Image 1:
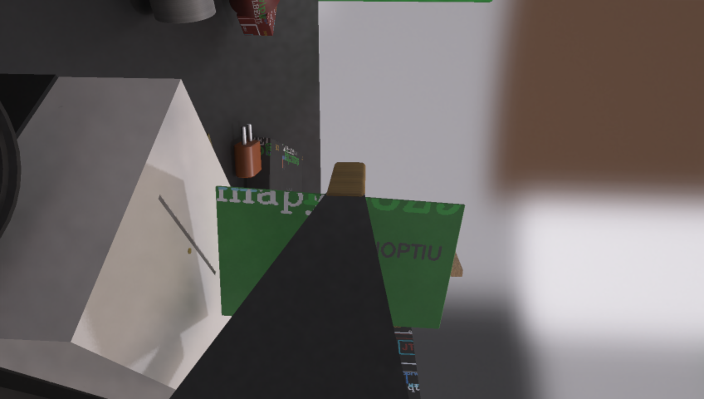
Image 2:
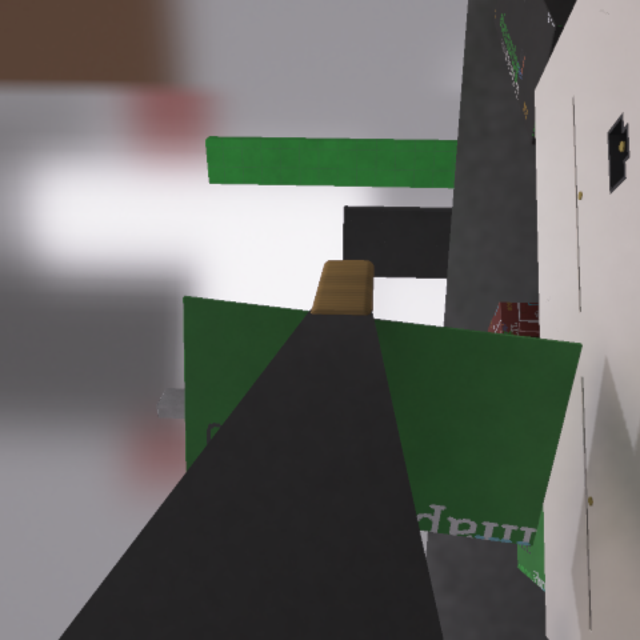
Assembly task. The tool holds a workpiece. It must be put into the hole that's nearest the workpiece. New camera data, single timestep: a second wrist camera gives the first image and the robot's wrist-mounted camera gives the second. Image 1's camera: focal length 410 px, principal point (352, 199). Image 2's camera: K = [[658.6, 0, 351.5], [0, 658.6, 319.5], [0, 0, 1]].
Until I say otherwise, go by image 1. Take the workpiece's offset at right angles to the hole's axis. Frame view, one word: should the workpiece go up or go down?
up

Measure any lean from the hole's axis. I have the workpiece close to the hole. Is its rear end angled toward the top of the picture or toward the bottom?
Bottom

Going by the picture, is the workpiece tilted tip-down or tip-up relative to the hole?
tip-up

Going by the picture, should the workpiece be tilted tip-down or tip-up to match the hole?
tip-down

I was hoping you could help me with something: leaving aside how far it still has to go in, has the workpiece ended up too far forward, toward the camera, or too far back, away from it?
back

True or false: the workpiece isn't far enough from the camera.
False

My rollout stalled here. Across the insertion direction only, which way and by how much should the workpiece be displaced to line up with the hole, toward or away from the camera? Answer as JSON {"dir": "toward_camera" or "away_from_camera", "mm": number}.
{"dir": "toward_camera", "mm": 9.3}

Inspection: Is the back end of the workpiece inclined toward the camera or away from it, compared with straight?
The back end is inclined 5° away from the camera.
